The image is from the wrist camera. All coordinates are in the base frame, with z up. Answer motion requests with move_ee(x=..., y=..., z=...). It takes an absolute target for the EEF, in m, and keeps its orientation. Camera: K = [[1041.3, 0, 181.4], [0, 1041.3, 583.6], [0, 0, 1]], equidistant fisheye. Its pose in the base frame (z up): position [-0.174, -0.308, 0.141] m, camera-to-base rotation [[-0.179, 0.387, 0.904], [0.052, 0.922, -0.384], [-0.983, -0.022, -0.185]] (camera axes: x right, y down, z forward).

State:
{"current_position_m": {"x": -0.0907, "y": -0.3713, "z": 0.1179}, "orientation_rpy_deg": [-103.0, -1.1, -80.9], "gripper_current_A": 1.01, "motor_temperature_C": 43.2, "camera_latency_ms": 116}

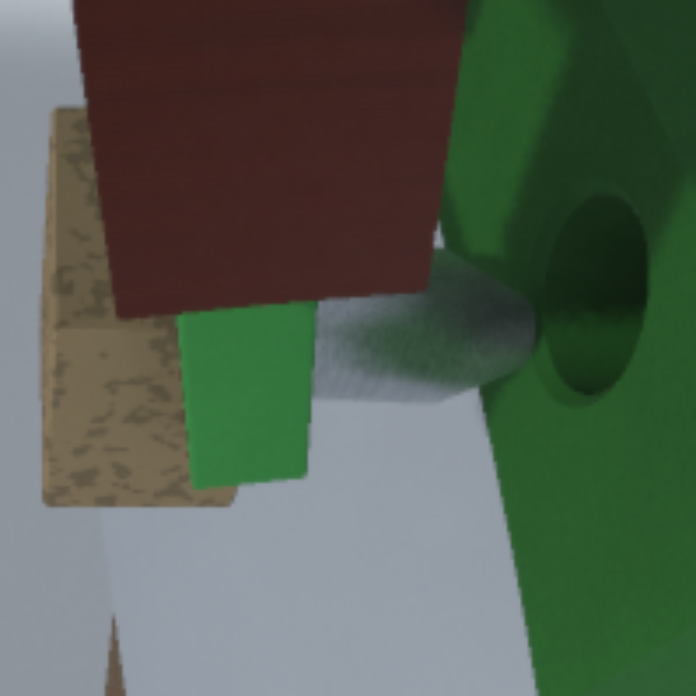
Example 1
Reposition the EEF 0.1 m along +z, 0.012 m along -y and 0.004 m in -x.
move_ee(x=-0.0947, y=-0.3833, z=0.2179)
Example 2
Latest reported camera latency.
116 ms
